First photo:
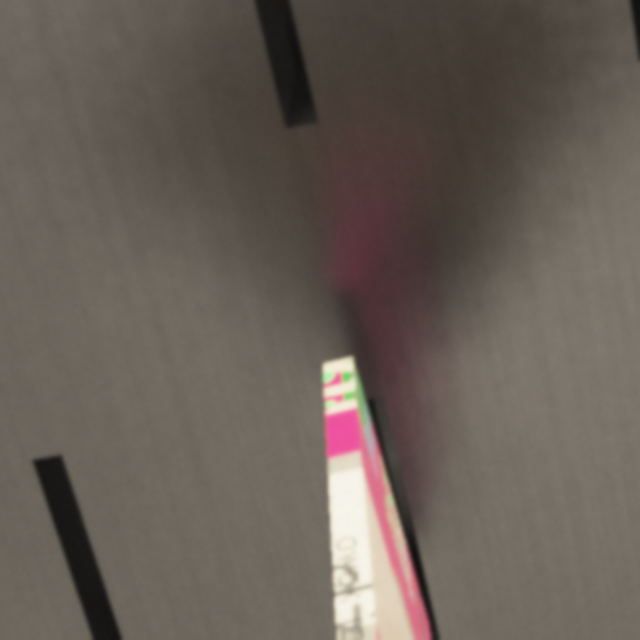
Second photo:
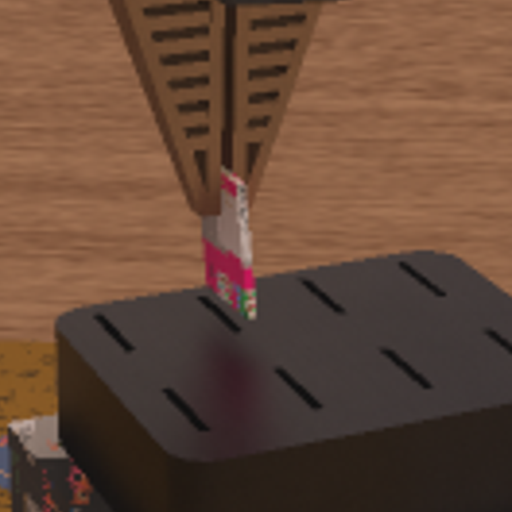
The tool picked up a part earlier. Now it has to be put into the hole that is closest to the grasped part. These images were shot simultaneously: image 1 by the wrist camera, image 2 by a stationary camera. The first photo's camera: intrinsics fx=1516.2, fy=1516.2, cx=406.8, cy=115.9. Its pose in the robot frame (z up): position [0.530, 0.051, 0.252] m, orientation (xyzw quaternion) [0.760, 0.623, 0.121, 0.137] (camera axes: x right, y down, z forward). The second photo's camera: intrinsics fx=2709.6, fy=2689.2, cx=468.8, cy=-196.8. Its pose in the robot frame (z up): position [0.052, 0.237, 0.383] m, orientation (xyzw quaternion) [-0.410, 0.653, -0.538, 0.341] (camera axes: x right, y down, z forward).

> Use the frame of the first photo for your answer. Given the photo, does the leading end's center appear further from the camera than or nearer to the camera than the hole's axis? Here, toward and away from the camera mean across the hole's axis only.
nearer
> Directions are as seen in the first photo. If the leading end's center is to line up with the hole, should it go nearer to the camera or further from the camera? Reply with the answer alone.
further
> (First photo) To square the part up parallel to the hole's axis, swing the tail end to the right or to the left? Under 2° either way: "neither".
left
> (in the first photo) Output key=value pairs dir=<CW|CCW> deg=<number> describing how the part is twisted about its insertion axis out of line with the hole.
dir=CCW deg=2
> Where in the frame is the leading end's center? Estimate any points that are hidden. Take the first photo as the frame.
(377, 497)
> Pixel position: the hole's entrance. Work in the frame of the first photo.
(399, 530)
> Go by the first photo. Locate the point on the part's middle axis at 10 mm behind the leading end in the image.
(386, 584)
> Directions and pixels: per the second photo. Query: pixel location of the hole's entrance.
(219, 314)
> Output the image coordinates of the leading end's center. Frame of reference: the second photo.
(231, 301)
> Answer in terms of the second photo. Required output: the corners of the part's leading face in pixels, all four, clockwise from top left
(206, 286), (215, 283), (256, 317), (248, 320)
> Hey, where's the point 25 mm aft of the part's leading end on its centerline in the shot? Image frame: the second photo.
(222, 197)
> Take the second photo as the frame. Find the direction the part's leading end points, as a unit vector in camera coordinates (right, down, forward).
[0.06, 0.98, 0.21]
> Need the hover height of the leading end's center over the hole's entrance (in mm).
5.4 mm
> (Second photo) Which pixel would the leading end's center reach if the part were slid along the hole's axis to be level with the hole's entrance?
(231, 324)
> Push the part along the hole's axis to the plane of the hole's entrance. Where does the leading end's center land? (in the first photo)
(377, 455)
